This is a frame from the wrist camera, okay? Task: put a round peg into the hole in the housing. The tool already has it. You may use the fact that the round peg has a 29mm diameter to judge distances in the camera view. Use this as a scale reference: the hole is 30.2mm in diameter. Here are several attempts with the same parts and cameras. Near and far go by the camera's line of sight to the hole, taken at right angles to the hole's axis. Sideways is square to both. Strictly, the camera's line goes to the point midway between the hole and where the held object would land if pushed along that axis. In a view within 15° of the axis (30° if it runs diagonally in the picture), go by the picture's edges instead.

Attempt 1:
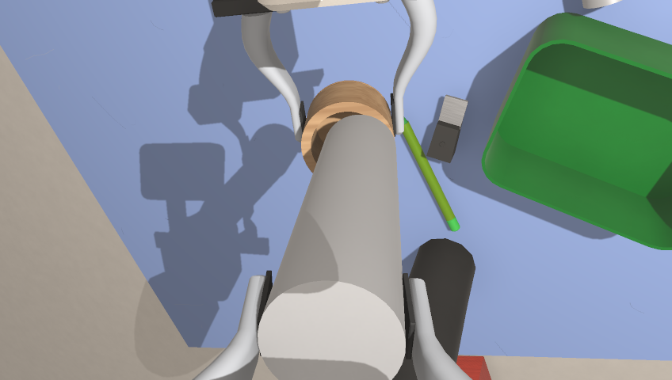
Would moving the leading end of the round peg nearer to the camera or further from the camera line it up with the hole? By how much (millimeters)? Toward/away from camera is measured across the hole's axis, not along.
0.0 mm

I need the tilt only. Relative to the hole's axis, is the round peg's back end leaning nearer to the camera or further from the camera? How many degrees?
5 deg nearer

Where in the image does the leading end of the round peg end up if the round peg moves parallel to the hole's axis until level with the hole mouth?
(359, 147)

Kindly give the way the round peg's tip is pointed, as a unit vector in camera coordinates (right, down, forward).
[0.09, -0.39, 0.92]

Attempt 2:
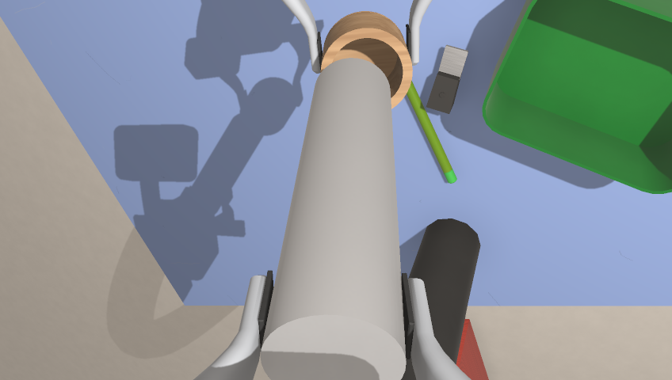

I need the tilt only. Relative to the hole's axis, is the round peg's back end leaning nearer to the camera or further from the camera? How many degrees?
5 deg further

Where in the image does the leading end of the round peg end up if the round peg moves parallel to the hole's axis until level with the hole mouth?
(351, 74)

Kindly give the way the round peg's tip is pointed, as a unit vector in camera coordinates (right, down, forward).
[0.06, -0.59, 0.80]

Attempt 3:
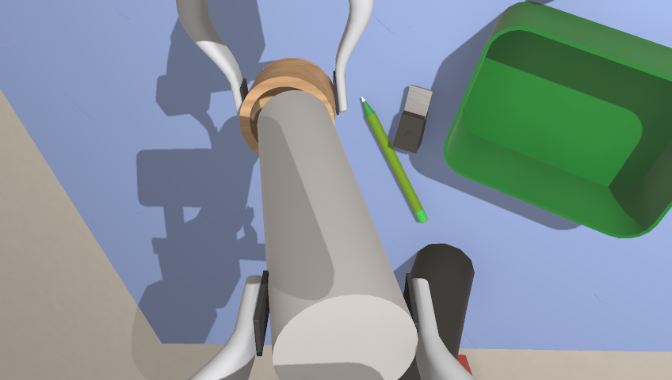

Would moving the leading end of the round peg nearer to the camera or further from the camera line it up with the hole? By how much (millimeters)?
1.8 mm further

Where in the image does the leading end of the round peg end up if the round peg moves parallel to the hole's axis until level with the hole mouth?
(295, 121)

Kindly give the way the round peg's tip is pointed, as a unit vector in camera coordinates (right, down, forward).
[-0.15, -0.48, 0.87]

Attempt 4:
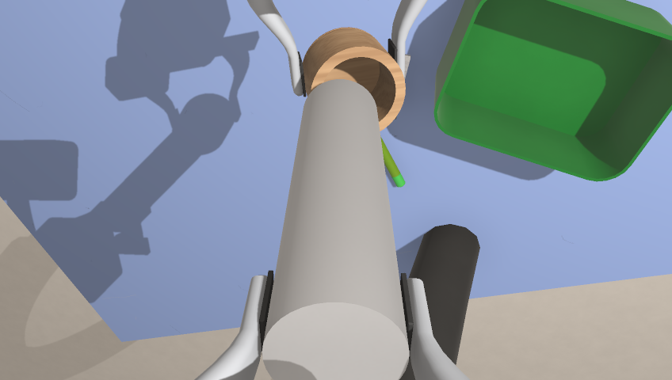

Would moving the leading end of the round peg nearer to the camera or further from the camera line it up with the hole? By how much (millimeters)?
1.7 mm nearer

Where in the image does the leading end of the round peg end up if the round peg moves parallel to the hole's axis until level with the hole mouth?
(338, 110)

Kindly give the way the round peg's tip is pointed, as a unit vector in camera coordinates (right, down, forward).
[0.01, -0.52, 0.85]

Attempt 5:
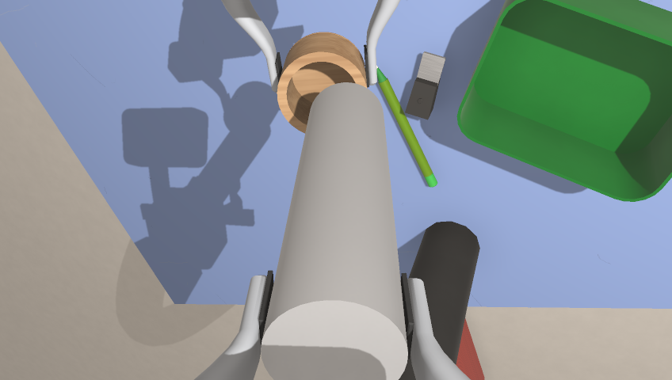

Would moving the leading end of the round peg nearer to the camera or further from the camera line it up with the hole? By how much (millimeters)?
0.3 mm nearer

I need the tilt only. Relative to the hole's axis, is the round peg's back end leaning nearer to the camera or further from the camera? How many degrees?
2 deg nearer

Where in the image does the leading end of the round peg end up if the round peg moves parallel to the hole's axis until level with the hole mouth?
(346, 98)

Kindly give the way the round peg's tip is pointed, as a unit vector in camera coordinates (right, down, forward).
[0.04, -0.51, 0.86]

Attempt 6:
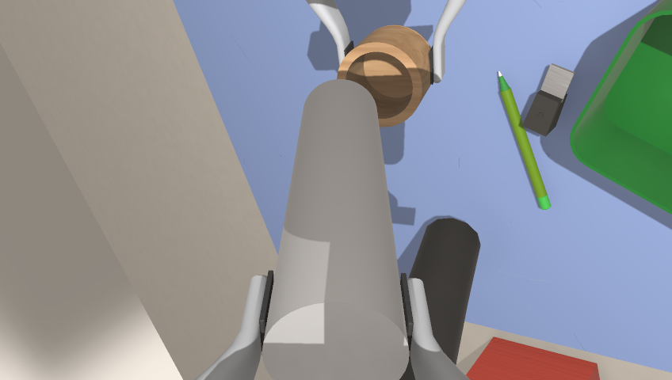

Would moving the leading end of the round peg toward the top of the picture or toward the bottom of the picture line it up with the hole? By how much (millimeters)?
1.2 mm up

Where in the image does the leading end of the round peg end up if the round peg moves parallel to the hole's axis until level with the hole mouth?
(364, 87)

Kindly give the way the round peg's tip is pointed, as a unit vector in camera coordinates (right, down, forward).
[0.01, -0.52, 0.85]

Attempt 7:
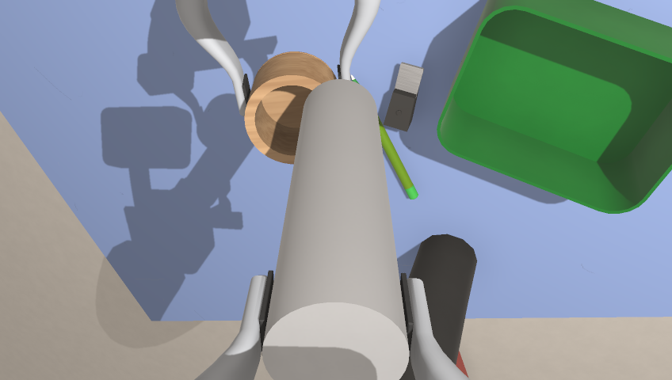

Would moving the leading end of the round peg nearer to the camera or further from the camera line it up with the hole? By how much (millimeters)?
3.6 mm further

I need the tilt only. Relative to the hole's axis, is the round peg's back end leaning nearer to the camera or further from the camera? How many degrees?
1 deg nearer

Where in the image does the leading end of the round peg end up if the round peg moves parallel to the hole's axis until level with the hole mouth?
(340, 114)

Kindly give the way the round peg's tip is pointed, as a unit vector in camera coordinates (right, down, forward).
[0.01, -0.52, 0.85]

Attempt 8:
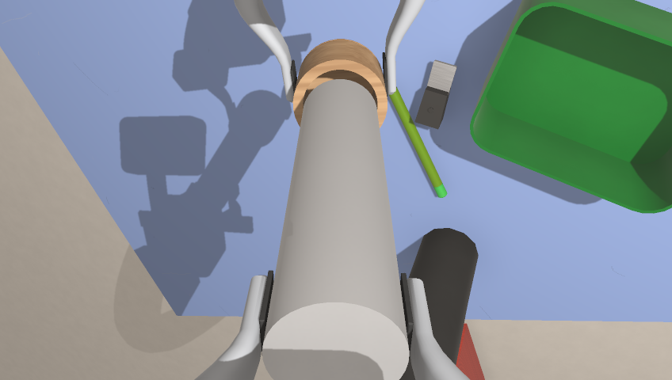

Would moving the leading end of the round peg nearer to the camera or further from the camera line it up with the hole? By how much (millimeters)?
0.0 mm

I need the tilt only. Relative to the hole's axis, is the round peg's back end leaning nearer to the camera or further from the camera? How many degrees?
0 deg

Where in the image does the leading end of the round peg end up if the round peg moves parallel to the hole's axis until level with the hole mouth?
(340, 105)

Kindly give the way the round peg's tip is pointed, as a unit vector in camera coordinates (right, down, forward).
[0.01, -0.52, 0.85]
